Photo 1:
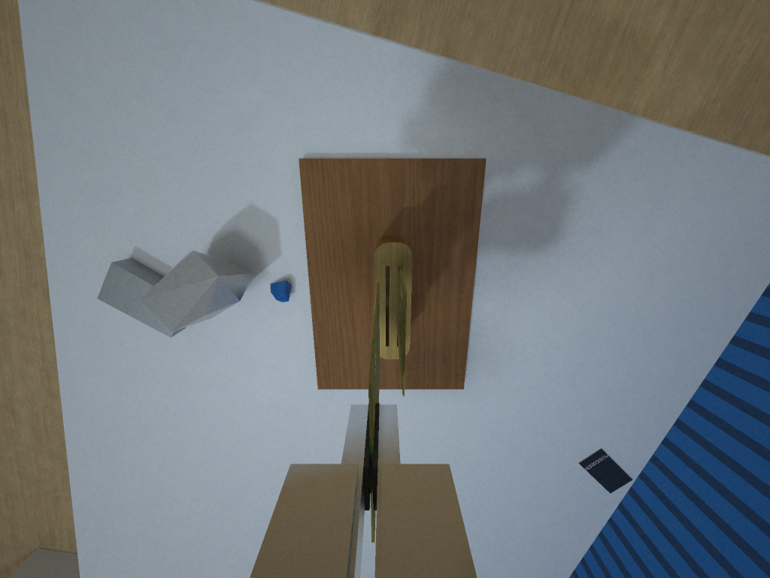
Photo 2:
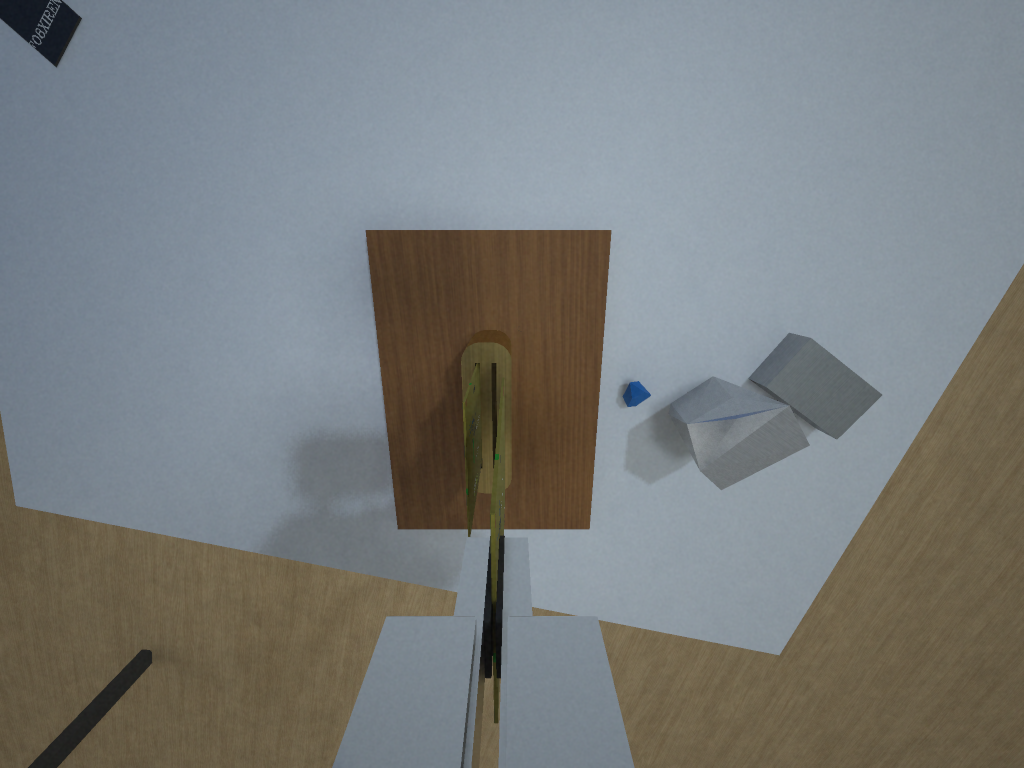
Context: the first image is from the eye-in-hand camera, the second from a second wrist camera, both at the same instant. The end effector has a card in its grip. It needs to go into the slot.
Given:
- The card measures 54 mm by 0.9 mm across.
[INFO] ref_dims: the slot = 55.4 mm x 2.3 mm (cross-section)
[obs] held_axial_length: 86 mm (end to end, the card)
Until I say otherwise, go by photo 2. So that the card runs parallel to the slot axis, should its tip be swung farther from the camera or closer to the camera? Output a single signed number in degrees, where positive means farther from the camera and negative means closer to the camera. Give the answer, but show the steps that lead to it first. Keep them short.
If it were straight, the card would be seen about 26° from end-on
It's seen about 26° from end-on
Its tail end leans 26 - 26 = 0°
=> 0
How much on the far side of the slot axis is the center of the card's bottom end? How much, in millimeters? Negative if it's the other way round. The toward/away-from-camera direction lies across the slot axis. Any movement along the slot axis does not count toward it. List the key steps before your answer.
Photo 2: tip at [503, 439], slot at [494, 418]
Photo 1: tip at [378, 329], slot at [387, 308]
Let g be the gap along the axis, d the offset away from photo 2's camera, and s the offset to the right in photo 2
s ≈ 4.9 mm
In photo 2 it looks 8.4 mm out along the axis: 0.39 g + 0.92 d - 0.03 s = 8.4
In photo 1 it looks 11.6 mm out along the axis: 0.36 g - 0.93 d - 0.1 s = 11.6
Solving: g = 27.5 mm, d = -2.4 mm
=> -2.4
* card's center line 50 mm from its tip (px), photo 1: [375, 386]
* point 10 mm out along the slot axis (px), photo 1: [387, 314]
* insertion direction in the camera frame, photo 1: [0.00, -0.30, 0.95]
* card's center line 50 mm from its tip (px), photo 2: [500, 515]
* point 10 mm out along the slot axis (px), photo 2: [493, 426]
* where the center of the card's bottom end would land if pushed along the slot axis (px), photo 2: [504, 414]
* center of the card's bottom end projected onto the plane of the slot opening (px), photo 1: [379, 310]
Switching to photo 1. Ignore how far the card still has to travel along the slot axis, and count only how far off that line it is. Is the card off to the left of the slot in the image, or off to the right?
It's off to the left.
